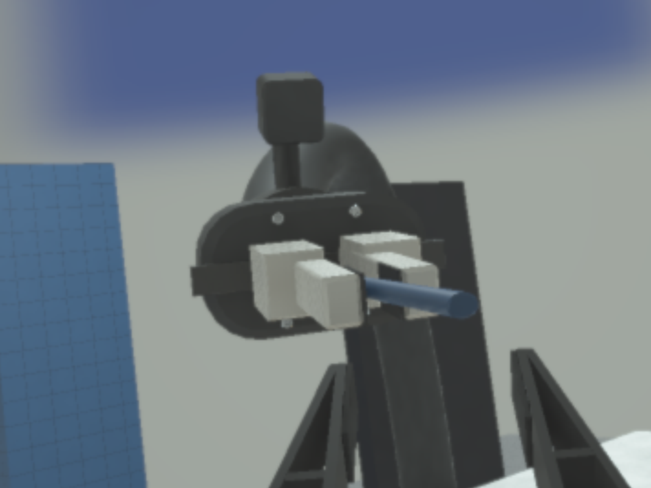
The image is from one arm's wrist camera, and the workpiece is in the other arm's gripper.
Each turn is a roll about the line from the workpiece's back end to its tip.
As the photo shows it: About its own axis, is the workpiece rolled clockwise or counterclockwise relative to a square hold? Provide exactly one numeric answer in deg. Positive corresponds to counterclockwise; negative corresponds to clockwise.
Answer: -3

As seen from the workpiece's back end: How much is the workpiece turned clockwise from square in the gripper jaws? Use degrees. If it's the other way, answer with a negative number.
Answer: -3
